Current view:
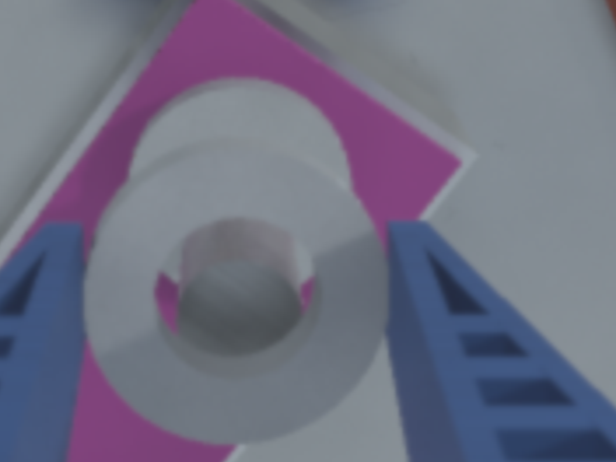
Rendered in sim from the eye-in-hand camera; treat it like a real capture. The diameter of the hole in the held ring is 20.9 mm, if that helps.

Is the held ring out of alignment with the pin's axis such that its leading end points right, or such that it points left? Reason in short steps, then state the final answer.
Leading end at (233, 279)
10 mm back along its center line: (240, 310)
If it were straight, that would be at (233, 316)
The difference has a component of 7.3 px right
At about 8.29 px/mm, that's 7.3 / 8.29 = 0.9 mm
Its rear end leans asin(0.9 / 10) = 5° that way, so its leading end points left
=> left

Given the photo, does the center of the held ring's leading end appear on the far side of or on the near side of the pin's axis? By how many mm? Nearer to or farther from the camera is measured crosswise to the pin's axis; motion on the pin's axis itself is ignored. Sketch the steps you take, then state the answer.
Leading end at (233, 279), pin at (239, 320)
Gap along the axis ≈ 5.0 mm
Pushed straight on, it lands at (233, 263)
Its miss has a component of 56.9 px to the near side
Scale that way ≈ 6.99 px/mm
Offset = 56.9 / 6.99 = 8.1 mm
=> near side, 8.1 mm

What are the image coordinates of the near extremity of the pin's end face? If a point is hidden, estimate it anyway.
(239, 260)

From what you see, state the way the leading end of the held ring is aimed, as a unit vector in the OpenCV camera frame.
[-0.07, -0.12, 0.99]

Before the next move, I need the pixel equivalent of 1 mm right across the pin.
7.5

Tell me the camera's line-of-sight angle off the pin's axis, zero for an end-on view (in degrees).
27°

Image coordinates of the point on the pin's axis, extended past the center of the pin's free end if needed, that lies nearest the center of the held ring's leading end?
(239, 338)
